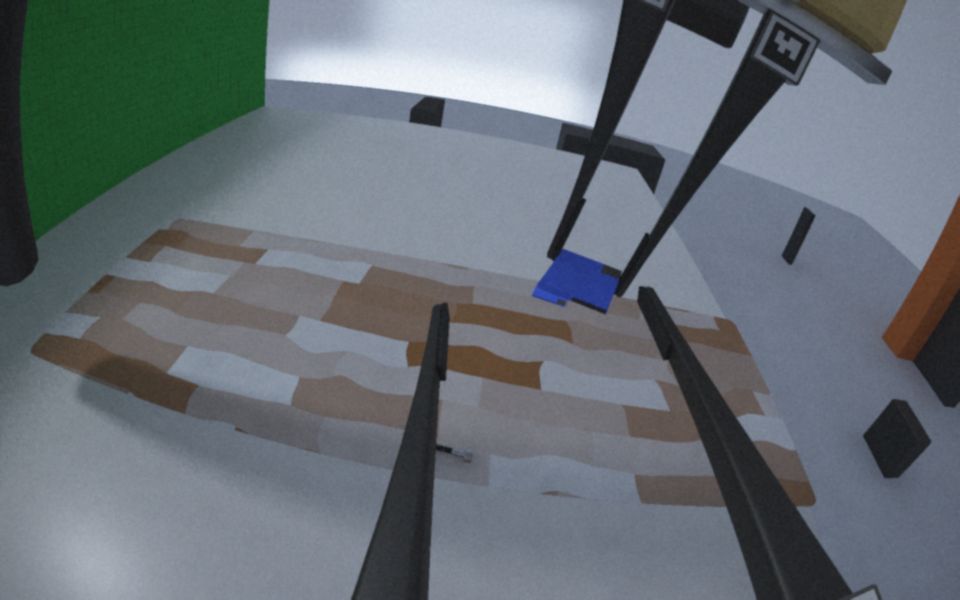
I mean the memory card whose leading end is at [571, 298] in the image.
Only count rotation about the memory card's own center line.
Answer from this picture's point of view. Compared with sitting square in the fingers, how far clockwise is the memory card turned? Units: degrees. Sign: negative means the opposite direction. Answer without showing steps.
-9
